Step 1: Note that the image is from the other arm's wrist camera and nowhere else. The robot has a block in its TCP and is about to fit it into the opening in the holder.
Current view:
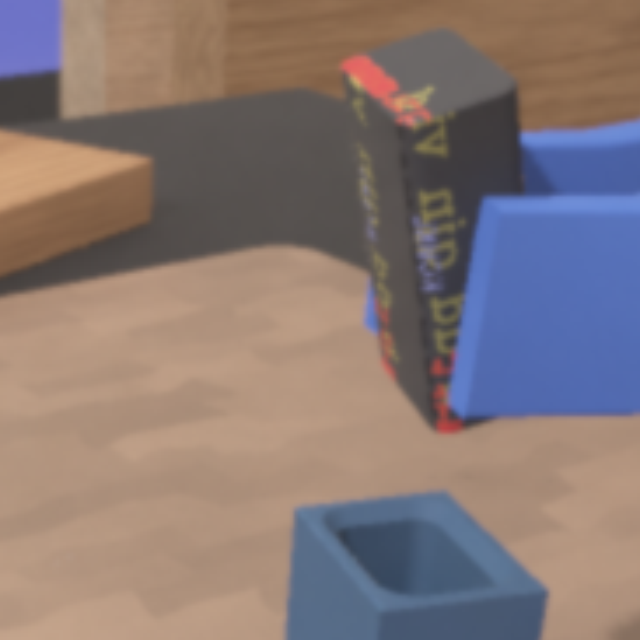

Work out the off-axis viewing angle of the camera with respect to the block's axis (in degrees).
57°
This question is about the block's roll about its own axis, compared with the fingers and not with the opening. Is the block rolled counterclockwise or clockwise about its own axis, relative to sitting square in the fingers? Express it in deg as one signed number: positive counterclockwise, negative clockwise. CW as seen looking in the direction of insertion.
-1
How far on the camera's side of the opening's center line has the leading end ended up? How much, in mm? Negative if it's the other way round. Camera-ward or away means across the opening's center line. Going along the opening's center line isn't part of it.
-5.4
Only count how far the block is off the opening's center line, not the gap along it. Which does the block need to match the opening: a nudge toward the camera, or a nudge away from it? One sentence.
It needs a nudge toward the camera.
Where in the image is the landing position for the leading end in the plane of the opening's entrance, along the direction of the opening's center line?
[439, 526]
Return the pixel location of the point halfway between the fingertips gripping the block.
[425, 272]
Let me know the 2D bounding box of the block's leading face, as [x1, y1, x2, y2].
[376, 326, 546, 440]
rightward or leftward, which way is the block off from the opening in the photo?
rightward
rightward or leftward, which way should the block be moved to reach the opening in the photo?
leftward
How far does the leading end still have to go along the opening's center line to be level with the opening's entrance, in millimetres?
18.1 mm
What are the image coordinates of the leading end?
[457, 381]
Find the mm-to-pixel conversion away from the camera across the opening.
3.8
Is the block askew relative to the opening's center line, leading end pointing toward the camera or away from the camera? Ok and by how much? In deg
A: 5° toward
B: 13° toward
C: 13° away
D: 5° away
C
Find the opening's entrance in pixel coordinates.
[415, 544]
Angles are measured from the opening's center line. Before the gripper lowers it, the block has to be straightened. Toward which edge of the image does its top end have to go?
Right
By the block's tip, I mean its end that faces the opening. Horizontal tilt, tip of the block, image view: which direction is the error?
Right
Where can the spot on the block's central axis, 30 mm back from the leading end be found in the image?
[431, 129]
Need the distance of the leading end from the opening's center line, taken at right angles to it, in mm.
5.9 mm
